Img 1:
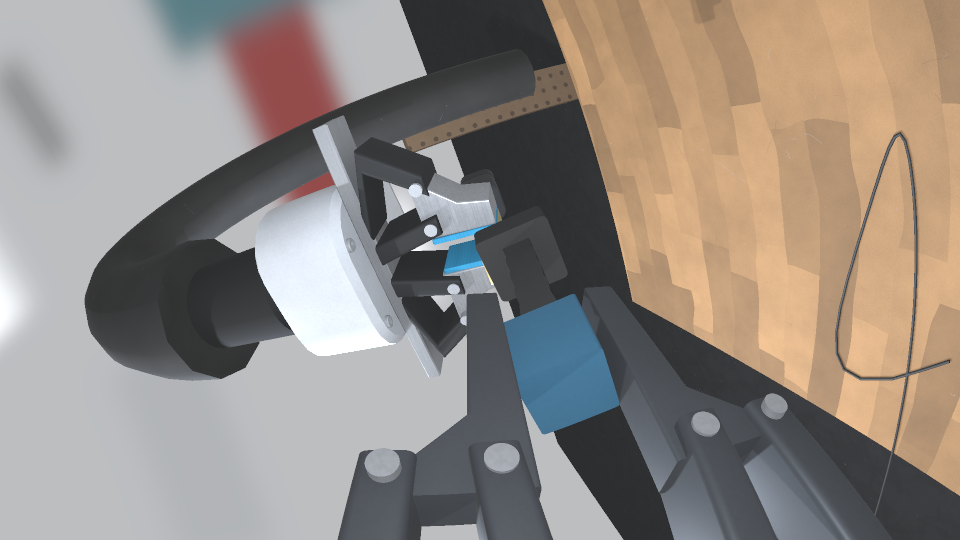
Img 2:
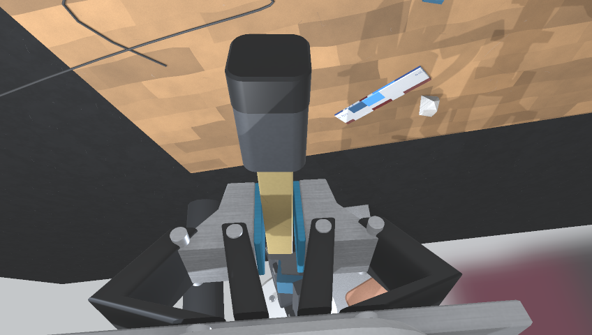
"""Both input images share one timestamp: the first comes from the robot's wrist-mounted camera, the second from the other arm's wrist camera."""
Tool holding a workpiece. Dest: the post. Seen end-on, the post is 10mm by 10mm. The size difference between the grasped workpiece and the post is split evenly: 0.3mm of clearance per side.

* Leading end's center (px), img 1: (518, 248)
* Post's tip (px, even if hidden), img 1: (502, 269)
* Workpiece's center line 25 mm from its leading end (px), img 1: (534, 292)
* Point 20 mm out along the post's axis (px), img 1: (512, 305)
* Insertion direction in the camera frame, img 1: [-0.08, -0.48, 0.88]
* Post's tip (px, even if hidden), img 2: (280, 243)
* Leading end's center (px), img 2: (293, 229)
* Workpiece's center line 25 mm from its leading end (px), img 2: (293, 254)
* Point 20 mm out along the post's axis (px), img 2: (281, 262)
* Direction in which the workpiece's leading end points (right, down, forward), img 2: [0.01, -0.64, -0.77]
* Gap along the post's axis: 0.8 mm
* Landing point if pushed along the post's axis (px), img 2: (293, 228)
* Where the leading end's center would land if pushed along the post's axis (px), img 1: (518, 247)
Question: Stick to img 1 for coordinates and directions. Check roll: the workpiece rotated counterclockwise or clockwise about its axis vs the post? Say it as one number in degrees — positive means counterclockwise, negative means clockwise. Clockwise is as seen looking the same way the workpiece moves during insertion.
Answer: 4
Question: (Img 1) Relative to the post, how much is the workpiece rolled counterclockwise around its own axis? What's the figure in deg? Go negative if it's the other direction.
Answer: 4
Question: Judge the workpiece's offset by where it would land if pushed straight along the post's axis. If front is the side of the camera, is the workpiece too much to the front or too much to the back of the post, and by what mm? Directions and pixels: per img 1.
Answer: Too much to the front, 5.6 mm.
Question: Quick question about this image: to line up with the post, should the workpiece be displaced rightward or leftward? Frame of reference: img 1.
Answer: It should be displaced leftward.
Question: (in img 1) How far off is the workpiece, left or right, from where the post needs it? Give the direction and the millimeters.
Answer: 6.7 mm right
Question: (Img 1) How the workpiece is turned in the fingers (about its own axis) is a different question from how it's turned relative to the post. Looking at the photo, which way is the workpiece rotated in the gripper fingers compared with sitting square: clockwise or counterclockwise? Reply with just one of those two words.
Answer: counterclockwise
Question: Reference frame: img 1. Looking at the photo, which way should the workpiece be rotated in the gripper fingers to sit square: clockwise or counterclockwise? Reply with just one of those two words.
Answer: clockwise
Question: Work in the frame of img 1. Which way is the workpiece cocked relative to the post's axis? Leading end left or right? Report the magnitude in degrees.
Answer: 0°
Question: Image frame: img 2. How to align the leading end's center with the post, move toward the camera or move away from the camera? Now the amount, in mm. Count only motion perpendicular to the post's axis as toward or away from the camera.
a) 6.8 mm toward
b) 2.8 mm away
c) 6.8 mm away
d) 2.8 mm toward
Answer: a
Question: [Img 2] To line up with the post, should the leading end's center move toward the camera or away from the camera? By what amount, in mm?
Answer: Toward, 6.8 mm
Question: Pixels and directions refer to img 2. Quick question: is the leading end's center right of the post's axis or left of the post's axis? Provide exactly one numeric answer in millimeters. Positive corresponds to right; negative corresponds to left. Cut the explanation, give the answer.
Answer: 5.6
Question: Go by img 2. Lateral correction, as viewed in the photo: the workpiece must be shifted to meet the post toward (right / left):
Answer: Left
